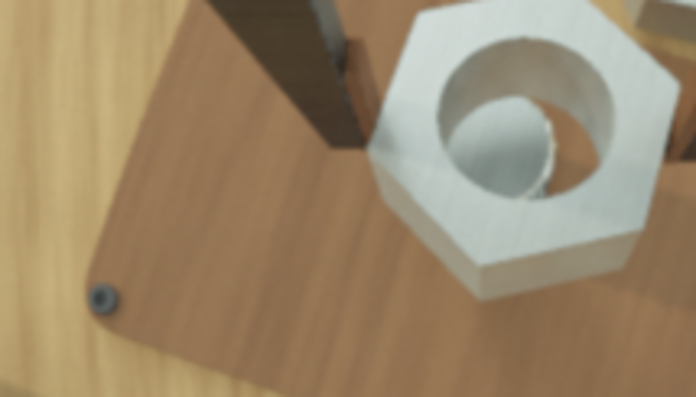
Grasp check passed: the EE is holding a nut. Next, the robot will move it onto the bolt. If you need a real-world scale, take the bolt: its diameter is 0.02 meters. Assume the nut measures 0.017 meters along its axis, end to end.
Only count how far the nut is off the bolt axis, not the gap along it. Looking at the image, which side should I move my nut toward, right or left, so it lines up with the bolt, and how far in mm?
Left, 4 mm
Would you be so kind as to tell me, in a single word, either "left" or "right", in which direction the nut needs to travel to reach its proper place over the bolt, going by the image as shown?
left
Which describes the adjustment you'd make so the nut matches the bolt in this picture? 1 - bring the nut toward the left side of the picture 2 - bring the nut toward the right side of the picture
1
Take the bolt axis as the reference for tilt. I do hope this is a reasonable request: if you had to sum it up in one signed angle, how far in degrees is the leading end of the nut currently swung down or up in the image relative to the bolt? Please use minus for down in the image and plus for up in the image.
-8°
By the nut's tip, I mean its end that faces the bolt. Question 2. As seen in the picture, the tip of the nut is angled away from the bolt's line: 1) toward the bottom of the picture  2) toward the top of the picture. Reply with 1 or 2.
1
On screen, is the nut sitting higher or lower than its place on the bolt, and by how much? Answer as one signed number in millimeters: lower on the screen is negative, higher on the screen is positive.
-8 mm
